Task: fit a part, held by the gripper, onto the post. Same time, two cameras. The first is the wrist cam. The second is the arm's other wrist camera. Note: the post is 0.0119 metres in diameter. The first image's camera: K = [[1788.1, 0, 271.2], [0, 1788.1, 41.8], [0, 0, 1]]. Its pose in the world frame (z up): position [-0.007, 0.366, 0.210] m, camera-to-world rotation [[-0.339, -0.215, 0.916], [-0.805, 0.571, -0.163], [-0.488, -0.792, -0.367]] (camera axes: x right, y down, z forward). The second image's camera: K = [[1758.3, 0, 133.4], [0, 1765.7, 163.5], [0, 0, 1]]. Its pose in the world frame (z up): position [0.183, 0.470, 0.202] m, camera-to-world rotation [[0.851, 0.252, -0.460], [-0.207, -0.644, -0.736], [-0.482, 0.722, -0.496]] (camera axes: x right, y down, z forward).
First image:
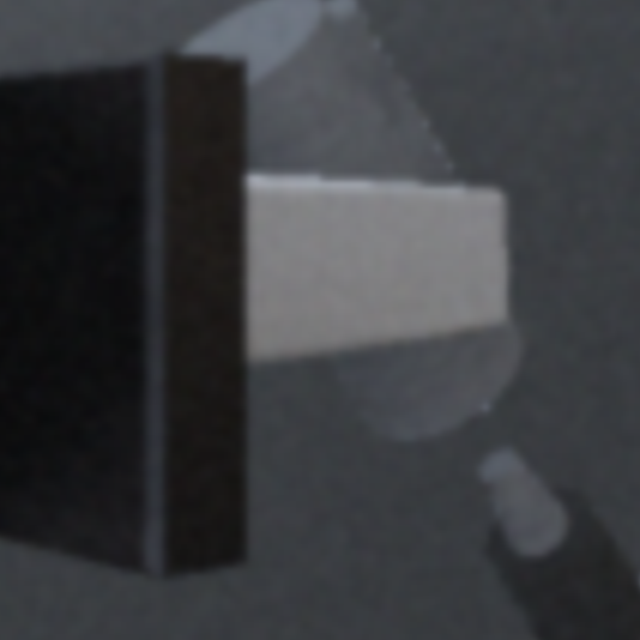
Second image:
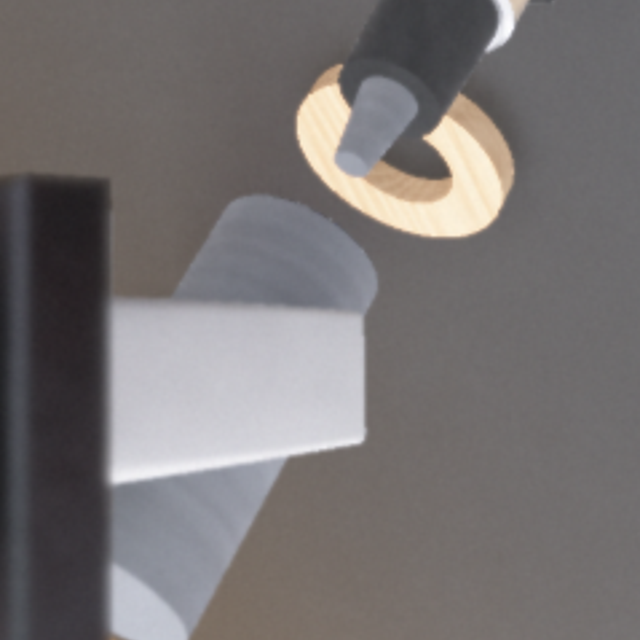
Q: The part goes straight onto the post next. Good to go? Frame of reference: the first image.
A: Yes. It's lined up and straight, so push it straight on.
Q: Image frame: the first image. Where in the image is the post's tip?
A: (497, 464)
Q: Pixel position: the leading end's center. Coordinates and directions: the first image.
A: (443, 377)
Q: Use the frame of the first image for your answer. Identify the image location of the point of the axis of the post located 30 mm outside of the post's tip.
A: (339, 211)
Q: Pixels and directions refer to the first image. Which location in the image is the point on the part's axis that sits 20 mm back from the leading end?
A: (335, 204)
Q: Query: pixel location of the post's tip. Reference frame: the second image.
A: (350, 164)
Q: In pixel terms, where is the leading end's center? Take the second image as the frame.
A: (300, 251)
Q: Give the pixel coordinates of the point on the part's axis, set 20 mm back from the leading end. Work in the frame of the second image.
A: (197, 428)
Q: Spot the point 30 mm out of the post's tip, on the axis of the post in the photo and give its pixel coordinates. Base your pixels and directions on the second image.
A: (201, 421)
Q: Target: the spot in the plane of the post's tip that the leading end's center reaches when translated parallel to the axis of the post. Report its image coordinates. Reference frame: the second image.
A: (350, 164)
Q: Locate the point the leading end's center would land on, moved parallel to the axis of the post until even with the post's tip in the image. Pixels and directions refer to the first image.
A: (497, 464)
